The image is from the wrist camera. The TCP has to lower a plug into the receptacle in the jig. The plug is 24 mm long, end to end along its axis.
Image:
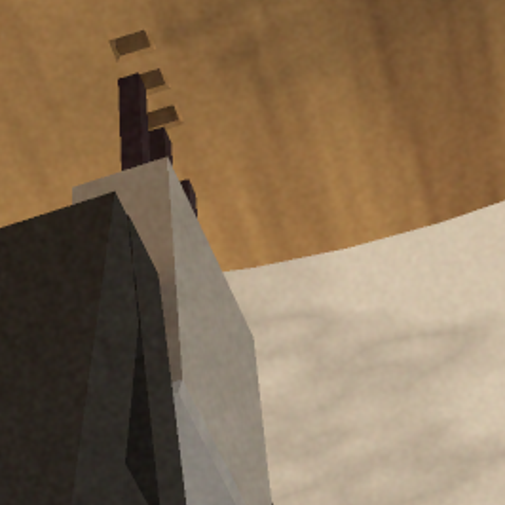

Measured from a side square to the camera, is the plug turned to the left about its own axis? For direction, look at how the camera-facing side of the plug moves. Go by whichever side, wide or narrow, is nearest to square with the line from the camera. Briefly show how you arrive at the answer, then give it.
Across its leading end, its midline runs from (147, 140) to (167, 134)
Square to the camera, that would run from (146, 138) to (168, 136)
So it's rolled about 18° to the left
Answer: Yes
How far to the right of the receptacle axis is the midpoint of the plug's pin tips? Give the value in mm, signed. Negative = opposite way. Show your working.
Leading end at (157, 137), receptacle at (147, 83)
Gap along the axis ≈ 3.2 mm
Pushed straight in, it lands at (143, 85)
Its miss has a component of 4.7 px to the left
Scale that way ≈ 20.05 px/mm
Offset = 4.7 / 20.05 = 0.2 mm
Answer: -0.2
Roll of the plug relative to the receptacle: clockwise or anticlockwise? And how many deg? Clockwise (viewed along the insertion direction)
Anticlockwise, 6 degrees
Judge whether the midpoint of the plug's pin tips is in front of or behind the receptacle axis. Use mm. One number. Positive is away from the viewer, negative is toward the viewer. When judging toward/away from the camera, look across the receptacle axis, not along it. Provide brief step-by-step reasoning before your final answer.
Leading end at (157, 137), receptacle at (147, 83)
Gap along the axis ≈ 3.2 mm
Pushed straight in, it lands at (143, 85)
Its miss has a component of 0.3 px away from the viewer
Scale that way ≈ 11.26 px/mm
Offset = 0.3 / 11.26 = 0.0 mm
Answer: 0.0
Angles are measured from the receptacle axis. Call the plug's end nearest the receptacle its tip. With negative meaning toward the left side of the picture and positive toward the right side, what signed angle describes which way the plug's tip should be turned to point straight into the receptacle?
-7°
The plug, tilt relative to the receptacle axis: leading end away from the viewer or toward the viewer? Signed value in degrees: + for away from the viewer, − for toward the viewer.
21
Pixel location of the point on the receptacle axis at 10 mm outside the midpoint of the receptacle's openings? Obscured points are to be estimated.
(194, 253)
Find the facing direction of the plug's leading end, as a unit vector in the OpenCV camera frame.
[-0.05, -0.56, 0.83]
